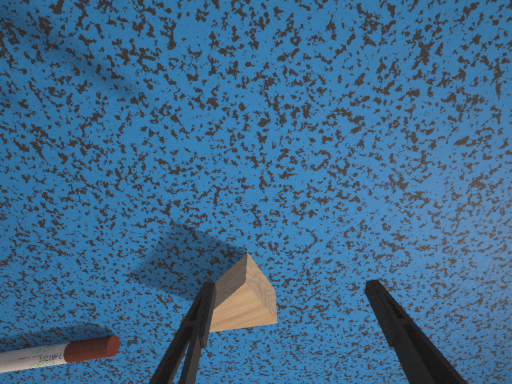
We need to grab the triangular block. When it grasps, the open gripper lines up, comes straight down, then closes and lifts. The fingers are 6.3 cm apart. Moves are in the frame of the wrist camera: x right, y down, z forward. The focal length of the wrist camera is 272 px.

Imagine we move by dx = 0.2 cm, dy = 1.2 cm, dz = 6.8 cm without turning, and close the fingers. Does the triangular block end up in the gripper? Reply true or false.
false

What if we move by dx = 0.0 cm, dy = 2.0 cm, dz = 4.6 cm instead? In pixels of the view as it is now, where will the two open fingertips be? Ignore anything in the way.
(227, 293) and (334, 292)

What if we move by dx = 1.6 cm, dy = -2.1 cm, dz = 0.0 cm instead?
(254, 238) and (404, 235)
